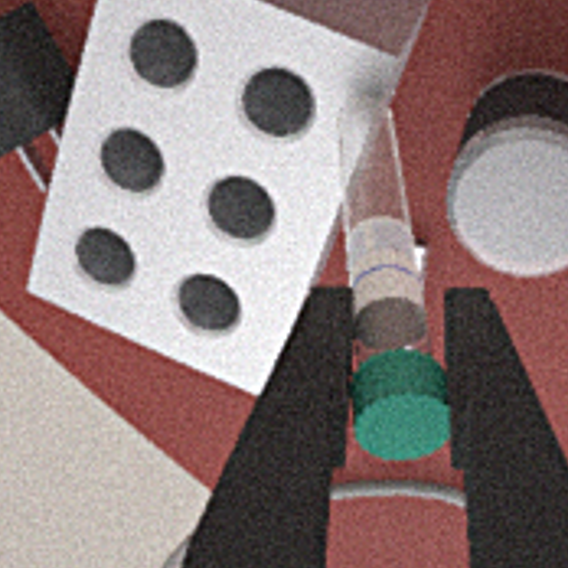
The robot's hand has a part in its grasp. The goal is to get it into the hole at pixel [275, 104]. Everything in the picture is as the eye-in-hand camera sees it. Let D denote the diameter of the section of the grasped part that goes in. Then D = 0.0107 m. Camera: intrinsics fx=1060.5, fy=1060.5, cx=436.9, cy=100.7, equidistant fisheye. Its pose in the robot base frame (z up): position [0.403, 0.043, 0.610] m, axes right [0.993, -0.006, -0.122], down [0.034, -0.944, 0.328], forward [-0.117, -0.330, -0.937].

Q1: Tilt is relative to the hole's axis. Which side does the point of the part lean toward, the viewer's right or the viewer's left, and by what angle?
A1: The viewer's left, 14°

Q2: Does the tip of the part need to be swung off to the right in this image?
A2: Yes.

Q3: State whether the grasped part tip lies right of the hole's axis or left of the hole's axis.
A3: Right

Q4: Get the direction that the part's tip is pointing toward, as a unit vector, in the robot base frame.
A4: [-0.24, 0.19, -0.95]

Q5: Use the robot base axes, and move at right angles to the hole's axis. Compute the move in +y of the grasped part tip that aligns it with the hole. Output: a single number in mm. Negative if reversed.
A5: 1

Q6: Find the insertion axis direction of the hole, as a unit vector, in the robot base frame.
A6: [0.00, 0.00, -1.00]

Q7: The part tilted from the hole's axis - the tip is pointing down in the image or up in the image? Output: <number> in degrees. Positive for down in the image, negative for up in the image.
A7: -11

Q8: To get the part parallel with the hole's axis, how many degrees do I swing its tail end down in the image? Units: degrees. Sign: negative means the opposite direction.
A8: -11

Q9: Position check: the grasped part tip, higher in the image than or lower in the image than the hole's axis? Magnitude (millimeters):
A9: Lower, 1 mm

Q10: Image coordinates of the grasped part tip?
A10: x=364, y=118

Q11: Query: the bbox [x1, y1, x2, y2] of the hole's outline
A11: [240, 69, 311, 139]

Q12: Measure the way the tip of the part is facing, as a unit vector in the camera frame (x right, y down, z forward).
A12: [-0.12, -0.50, 0.86]

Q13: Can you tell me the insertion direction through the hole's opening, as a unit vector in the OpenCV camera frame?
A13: [0.12, -0.33, 0.94]

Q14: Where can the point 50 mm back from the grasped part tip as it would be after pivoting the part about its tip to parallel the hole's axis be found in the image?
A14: x=301, y=234

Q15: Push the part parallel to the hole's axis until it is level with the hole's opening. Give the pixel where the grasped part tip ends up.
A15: x=367, y=112
